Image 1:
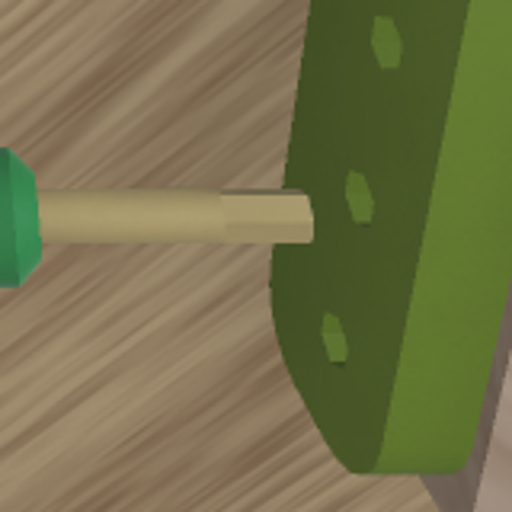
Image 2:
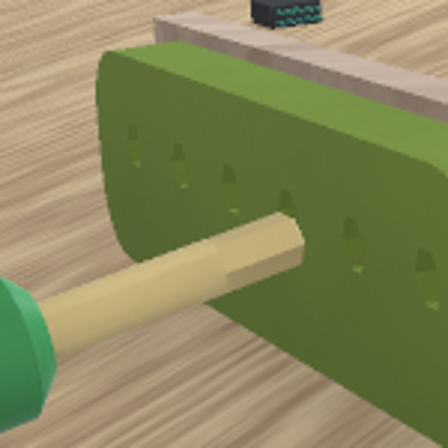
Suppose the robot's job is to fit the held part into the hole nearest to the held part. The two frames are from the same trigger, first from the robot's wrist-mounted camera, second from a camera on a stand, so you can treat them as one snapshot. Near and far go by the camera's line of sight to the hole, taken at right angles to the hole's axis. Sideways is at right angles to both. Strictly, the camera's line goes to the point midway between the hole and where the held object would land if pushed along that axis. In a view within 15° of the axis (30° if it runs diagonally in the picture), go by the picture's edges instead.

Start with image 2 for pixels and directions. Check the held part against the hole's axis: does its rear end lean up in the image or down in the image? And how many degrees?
Down, 10.0 deg
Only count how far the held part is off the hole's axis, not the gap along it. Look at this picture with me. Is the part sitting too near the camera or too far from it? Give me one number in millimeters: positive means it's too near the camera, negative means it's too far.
+1 mm
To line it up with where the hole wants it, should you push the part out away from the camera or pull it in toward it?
Push out
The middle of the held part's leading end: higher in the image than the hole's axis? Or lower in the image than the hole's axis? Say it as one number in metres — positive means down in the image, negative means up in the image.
-0.002
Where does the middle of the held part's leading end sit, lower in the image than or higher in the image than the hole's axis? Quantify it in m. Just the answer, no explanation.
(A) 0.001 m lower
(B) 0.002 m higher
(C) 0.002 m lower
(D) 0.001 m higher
B
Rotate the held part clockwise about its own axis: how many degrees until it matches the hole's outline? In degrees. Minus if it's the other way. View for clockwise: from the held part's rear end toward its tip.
-5.2
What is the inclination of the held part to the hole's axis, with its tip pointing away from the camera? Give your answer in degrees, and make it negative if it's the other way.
4.6
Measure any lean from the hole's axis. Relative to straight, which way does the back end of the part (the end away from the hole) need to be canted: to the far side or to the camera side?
Far side
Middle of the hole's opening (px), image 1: [359, 198]
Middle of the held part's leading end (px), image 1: [307, 214]
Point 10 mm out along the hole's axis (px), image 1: [277, 199]
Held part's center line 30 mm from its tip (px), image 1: [51, 215]
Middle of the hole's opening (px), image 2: [353, 244]
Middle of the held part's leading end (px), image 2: [293, 236]
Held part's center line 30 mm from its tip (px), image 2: [48, 329]
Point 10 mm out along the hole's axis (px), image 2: [269, 259]
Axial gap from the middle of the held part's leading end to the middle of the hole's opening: 0.007 m
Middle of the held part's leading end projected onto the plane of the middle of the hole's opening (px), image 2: [353, 226]
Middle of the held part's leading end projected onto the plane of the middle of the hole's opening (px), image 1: [367, 214]
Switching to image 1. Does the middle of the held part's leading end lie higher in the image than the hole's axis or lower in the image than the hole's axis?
Lower
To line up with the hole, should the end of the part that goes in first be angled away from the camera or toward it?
away
